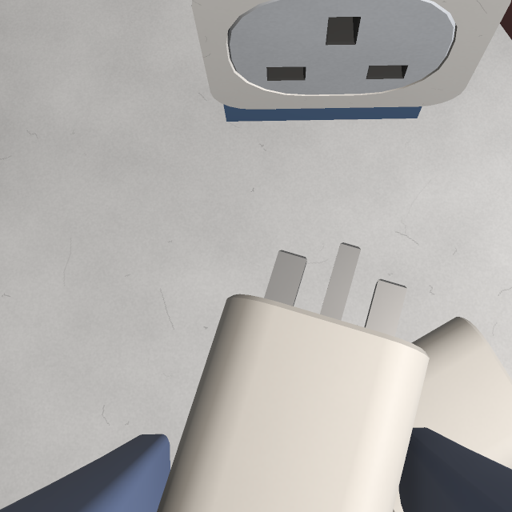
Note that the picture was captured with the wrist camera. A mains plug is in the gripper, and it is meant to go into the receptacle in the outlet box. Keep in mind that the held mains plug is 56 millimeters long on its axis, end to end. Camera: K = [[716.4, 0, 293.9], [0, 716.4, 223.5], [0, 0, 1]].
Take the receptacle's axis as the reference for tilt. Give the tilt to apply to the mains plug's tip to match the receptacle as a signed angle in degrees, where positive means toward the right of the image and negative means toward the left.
-18°

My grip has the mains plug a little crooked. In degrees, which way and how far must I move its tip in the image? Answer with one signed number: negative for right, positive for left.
18°

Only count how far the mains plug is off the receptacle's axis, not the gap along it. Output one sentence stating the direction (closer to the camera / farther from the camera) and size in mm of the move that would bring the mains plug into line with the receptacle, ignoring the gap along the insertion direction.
Move it 9.4 mm closer to the camera.

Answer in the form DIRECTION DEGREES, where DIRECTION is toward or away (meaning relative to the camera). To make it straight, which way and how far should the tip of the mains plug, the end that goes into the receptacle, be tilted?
toward 2

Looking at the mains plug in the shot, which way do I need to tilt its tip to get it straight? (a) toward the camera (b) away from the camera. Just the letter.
a

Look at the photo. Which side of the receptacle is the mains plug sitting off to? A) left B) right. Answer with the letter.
A

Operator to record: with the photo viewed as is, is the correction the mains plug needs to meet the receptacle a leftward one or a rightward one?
Rightward

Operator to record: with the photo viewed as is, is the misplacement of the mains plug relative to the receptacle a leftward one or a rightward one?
Leftward
